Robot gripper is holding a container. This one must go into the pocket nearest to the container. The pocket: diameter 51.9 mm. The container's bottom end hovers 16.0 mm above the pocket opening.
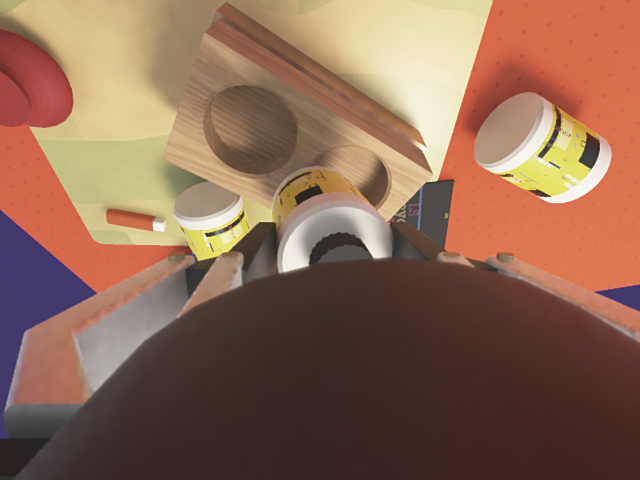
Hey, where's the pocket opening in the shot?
(346, 186)
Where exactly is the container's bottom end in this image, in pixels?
(314, 208)
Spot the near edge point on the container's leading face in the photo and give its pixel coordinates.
(310, 169)
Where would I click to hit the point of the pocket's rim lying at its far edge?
(346, 219)
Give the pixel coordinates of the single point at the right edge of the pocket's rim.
(388, 184)
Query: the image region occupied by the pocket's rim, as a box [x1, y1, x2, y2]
[304, 148, 388, 219]
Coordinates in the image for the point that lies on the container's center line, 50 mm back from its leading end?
(331, 244)
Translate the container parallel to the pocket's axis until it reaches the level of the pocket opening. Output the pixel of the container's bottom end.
(315, 192)
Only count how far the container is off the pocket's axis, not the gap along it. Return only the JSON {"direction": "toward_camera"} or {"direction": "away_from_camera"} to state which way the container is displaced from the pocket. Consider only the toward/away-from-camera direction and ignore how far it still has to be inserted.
{"direction": "away_from_camera"}
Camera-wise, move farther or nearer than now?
Nearer
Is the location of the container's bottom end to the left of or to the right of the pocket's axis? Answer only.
Left
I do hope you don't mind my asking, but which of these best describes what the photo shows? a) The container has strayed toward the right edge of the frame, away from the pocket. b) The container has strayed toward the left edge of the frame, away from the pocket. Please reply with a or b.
b
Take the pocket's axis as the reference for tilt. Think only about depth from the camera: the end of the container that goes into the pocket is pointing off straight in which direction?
Away from the camera
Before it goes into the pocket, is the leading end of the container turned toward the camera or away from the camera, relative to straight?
away
